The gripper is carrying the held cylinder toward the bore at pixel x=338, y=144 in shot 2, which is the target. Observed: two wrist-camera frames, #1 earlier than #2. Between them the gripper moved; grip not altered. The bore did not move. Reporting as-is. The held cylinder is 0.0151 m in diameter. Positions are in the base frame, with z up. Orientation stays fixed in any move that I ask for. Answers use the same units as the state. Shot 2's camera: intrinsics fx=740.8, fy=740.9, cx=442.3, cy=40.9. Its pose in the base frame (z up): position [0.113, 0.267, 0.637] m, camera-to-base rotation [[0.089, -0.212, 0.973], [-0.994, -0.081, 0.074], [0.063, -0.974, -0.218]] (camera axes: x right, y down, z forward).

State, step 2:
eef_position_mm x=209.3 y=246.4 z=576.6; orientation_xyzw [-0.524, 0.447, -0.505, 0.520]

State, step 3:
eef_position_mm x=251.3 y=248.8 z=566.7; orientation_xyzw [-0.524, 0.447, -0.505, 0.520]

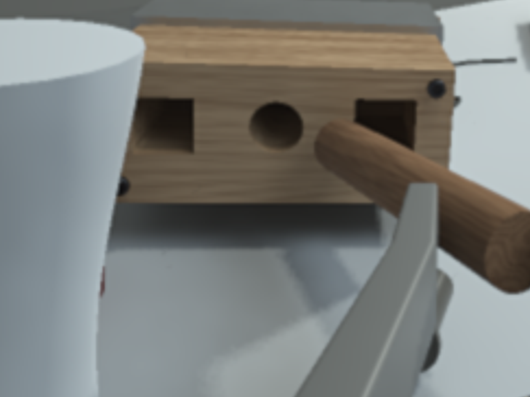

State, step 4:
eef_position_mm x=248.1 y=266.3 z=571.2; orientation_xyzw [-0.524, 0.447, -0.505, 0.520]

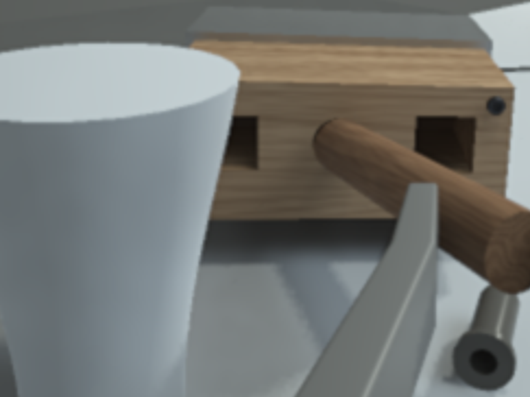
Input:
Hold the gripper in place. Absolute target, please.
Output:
x=248.1 y=266.3 z=571.2
